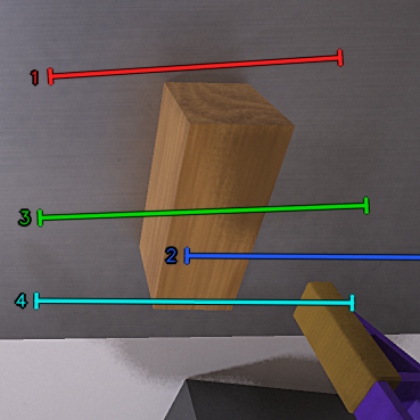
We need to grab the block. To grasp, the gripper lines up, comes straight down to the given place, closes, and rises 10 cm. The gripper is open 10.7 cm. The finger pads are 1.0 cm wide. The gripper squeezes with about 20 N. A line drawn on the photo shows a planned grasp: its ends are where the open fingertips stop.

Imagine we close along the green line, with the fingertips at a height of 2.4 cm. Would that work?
Yes
